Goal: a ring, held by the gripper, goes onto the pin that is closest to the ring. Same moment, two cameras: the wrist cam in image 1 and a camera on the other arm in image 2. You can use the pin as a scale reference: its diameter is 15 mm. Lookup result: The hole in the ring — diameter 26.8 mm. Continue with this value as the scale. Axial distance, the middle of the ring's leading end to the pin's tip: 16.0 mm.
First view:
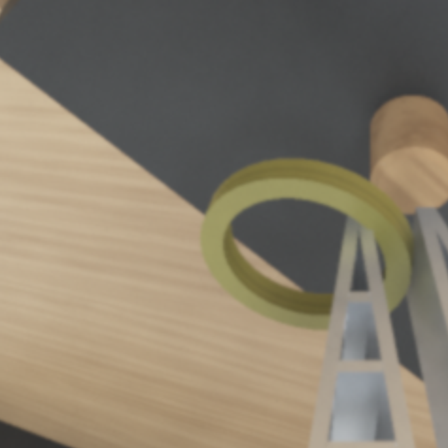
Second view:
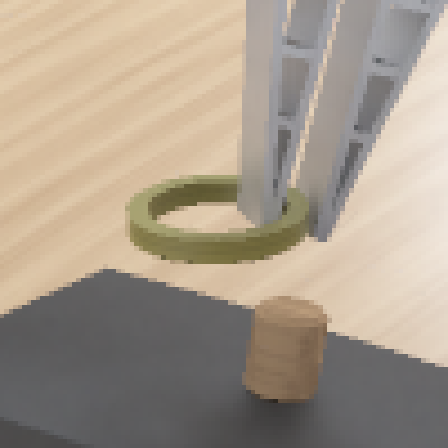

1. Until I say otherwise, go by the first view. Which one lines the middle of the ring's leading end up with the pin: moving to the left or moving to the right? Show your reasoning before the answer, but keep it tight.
Leading end at x=309, y=238, pin at x=413, y=186
Gap along the axis ≈ 16.0 mm
Pushed straight on, it lands at x=313, y=179
Its miss has a component of 99.7 px to the left
Scale that way ≈ 5.72 px/mm
Offset = 99.7 / 5.72 = 17.4 mm
Answer: Right
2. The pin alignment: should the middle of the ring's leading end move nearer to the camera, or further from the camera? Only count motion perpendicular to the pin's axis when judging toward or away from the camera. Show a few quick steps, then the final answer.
The first view: leading end at x=309, y=238, pin at x=413, y=186
The second view: leading end at x=218, y=228, pin at x=292, y=307
Let g be the gap along the axis, d the offset away from the first view's camera, and s the offset to the right in the first view
s ≈ -17.4 mm
In the first view it looks 7.6 mm out along the axis: 0.62 g + 0.78 d + 0.06 s = 7.6
In the second view it looks 13.2 mm out along the axis: 0.94 g - 0.31 d + 0.14 s = 13.2
Solving: g = 16.1 mm, d = -1.7 mm
Answer: Further
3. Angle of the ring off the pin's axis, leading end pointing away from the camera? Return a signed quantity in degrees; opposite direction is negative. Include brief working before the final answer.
Leading end at x=309, y=238
10 mm back along its center line: x=296, y=282
If it were straight, that would be at x=306, y=280
The difference has a component of 2.7 px further from the camera
At about 4.6 px/mm, that's 2.7 / 4.6 = 0.6 mm
Its back end leans asin(0.6 / 10) = 3° that way, so its leading end points nearer to the camera
Answer: -3
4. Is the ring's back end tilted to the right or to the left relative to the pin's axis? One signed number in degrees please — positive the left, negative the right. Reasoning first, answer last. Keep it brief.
Leading end at x=309, y=238
10 mm back along its center line: x=296, y=282
If it were straight, that would be at x=306, y=280
The difference has a component of 10.0 px to the left
At about 6.37 px/mm, that's 10.0 / 6.37 = 1.6 mm
Its back end leans asin(1.6 / 10) = 9° that way, so its leading end points to the right
Answer: 9
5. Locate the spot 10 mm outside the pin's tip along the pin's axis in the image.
x=415, y=222
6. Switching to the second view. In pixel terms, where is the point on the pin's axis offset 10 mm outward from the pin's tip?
x=300, y=260
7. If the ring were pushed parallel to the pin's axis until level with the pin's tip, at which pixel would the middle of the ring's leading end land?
x=207, y=305
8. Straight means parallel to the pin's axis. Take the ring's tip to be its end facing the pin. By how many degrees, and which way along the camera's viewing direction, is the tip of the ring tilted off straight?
7° away from the camera
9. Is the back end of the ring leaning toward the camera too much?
Yes
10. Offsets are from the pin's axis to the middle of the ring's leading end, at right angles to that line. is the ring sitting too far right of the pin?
no
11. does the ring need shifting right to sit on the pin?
yes
